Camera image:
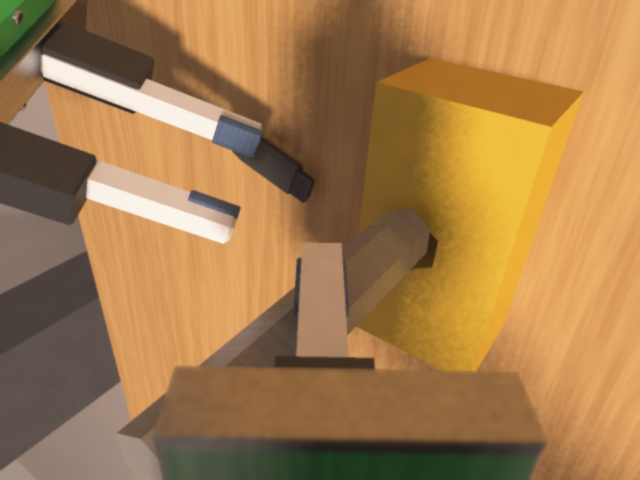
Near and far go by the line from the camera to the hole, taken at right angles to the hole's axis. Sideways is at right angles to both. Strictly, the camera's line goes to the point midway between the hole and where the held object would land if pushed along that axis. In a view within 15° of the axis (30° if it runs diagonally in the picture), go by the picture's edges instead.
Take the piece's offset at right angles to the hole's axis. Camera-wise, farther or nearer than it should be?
Nearer

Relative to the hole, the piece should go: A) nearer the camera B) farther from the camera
B

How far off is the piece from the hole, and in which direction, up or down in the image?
4 mm up

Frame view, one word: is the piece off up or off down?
up

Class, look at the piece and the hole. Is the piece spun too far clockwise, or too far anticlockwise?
anticlockwise

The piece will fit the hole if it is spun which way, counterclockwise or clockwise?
clockwise
